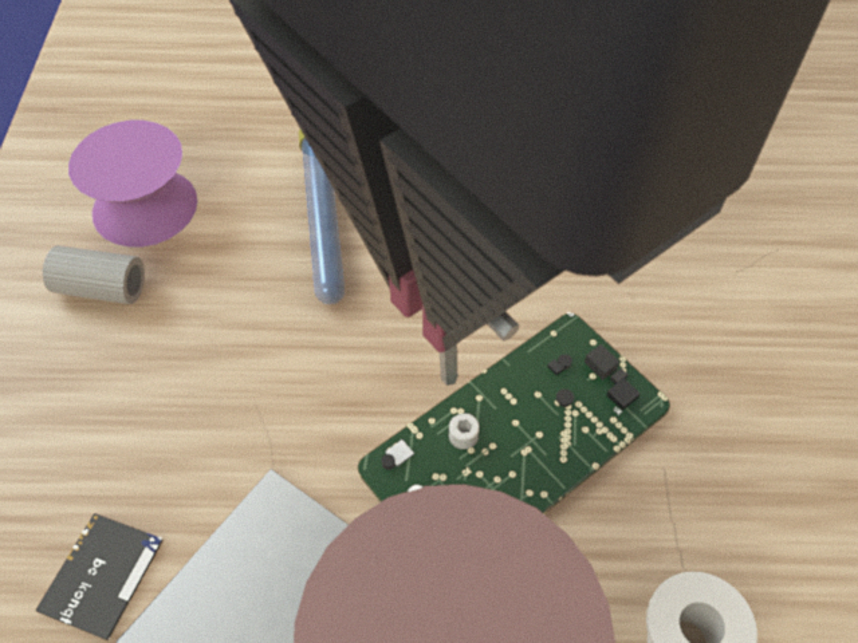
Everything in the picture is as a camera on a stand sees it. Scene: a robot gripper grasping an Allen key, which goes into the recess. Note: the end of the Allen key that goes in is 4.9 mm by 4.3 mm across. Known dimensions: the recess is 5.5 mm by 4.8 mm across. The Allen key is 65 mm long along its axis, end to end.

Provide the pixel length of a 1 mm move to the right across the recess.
3.1
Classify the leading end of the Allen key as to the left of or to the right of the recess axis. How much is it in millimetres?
5 mm left
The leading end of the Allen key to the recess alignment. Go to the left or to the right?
right
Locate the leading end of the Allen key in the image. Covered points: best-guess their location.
x=449, y=378
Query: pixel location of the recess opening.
x=464, y=426
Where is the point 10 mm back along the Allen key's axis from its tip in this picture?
x=448, y=364
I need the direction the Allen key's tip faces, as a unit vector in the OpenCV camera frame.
[0.04, 0.46, 0.89]
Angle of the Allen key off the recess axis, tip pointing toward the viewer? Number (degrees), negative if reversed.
-6.9
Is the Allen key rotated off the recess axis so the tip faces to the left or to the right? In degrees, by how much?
1.7 degrees right
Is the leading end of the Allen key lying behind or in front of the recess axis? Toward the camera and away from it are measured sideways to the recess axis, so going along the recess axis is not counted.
in front
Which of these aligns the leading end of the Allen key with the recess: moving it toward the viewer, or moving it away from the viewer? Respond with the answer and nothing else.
away
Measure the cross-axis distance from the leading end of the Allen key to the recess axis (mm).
7
